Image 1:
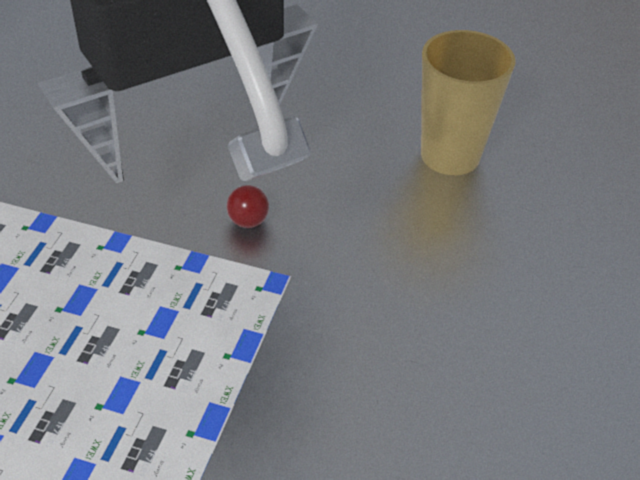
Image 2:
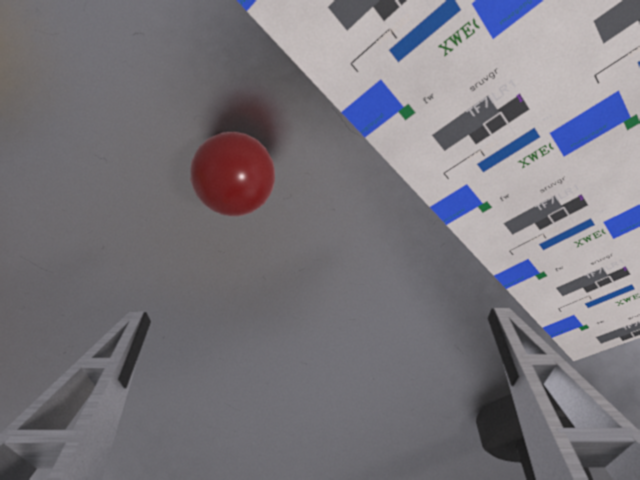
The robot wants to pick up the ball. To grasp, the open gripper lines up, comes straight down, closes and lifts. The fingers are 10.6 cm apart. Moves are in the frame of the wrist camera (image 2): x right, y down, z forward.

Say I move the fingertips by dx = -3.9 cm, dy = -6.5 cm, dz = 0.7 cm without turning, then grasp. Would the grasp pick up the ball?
No.

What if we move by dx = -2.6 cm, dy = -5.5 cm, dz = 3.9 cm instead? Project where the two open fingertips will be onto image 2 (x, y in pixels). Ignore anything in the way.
[123, 163] and [385, 158]

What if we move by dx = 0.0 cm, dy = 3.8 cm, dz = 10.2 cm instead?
[223, 351] and [414, 349]

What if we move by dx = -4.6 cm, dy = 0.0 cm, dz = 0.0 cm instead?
[4, 316] and [341, 313]
